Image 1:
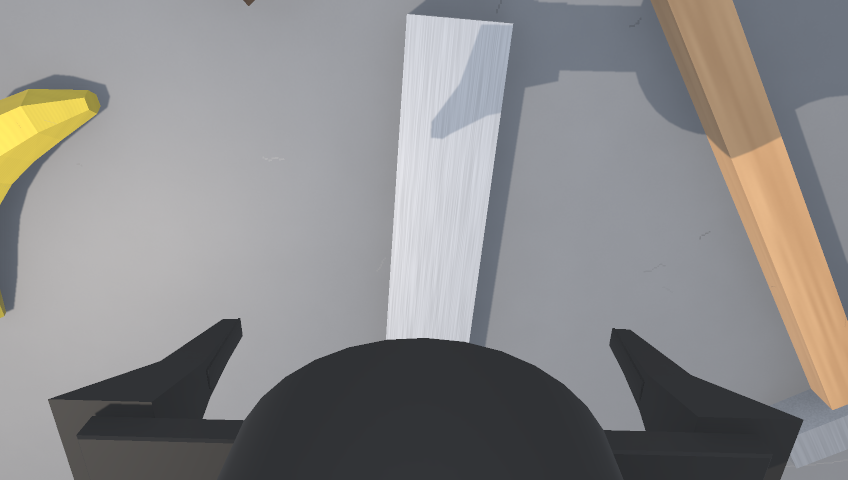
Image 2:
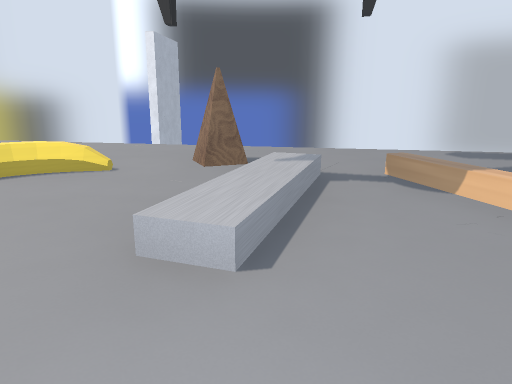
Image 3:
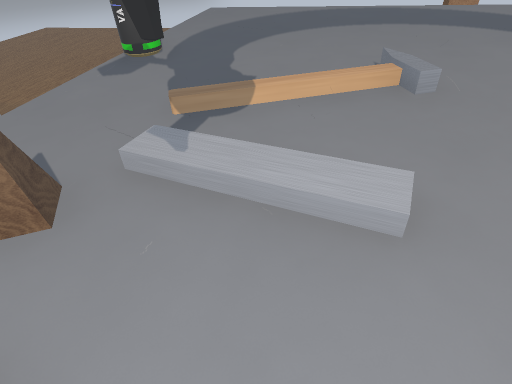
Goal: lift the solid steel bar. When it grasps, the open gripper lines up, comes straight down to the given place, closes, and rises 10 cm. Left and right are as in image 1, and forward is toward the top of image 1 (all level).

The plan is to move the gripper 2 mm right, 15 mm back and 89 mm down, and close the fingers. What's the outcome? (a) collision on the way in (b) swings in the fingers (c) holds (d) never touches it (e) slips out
c

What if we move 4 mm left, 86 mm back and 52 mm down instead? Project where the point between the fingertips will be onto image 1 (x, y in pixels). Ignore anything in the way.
(418, 432)

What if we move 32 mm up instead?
(423, 410)
